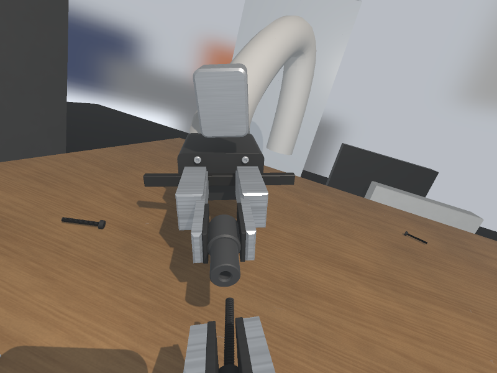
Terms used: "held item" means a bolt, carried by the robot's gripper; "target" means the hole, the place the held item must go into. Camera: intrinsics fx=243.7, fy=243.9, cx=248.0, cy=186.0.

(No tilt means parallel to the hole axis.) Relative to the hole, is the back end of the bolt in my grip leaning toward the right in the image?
No
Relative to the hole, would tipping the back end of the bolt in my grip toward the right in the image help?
Yes
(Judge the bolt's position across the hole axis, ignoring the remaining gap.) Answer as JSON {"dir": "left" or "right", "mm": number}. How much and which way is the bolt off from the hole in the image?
{"dir": "right", "mm": 1}
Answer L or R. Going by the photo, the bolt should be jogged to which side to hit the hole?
L
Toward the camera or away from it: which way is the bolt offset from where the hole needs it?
Toward
